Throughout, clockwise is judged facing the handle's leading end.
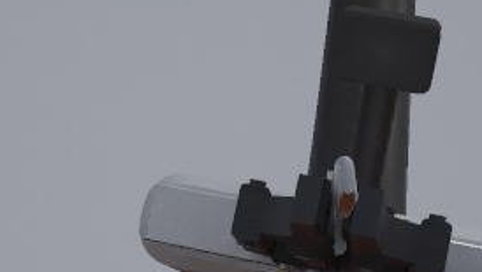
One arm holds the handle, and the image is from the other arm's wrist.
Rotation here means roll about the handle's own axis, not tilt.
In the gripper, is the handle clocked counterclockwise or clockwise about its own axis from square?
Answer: Counterclockwise
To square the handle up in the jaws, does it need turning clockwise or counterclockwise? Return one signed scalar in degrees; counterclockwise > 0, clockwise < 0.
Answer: -19
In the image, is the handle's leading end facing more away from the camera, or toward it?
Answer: Toward
